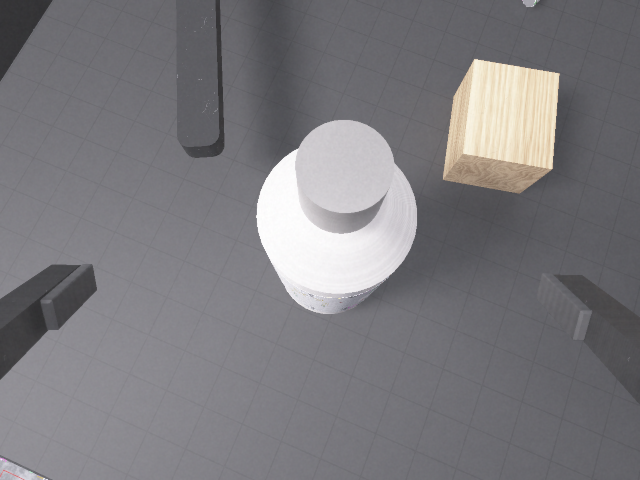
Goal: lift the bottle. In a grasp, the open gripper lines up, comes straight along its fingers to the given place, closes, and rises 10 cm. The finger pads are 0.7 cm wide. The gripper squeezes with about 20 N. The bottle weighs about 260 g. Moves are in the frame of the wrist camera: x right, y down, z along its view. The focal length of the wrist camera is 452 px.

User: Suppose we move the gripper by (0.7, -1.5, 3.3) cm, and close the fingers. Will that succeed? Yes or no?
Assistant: No

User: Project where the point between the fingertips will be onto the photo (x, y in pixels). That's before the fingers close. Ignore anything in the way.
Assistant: (341, 222)

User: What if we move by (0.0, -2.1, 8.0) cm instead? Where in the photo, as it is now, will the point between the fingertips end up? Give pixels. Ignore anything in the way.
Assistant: (318, 211)
